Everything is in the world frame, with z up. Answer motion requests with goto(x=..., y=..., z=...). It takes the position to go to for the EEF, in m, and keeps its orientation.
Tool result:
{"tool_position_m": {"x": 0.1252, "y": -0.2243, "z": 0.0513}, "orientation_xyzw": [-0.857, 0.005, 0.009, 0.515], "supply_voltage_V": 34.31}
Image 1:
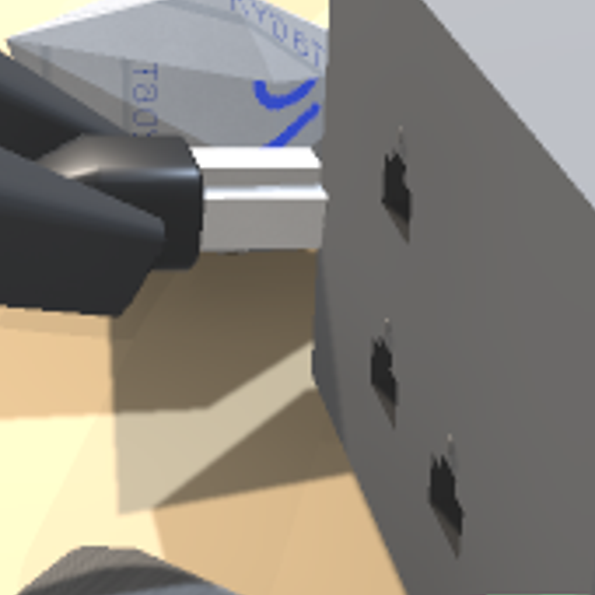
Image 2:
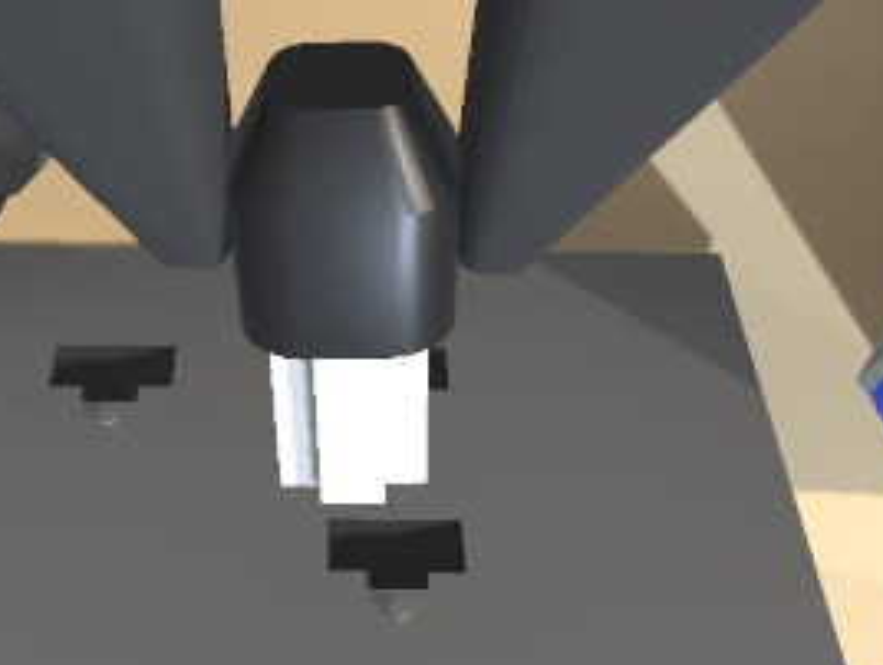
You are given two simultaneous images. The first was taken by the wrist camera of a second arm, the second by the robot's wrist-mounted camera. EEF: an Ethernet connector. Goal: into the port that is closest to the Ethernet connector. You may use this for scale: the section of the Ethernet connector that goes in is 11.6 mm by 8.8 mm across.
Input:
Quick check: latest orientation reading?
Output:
[-0.857, 0.005, 0.009, 0.515]
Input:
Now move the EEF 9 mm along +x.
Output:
goto(x=0.1342, y=-0.2243, z=0.0513)
